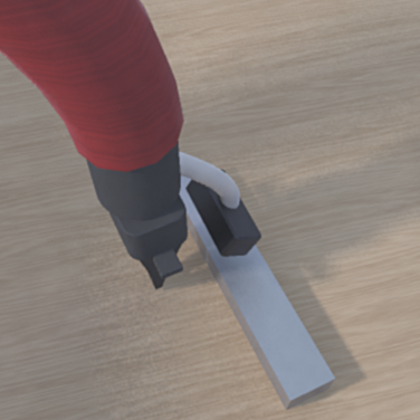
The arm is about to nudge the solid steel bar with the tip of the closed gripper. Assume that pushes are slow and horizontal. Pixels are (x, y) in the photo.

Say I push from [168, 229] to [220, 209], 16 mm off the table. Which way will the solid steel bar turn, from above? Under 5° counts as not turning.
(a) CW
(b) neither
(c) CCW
a
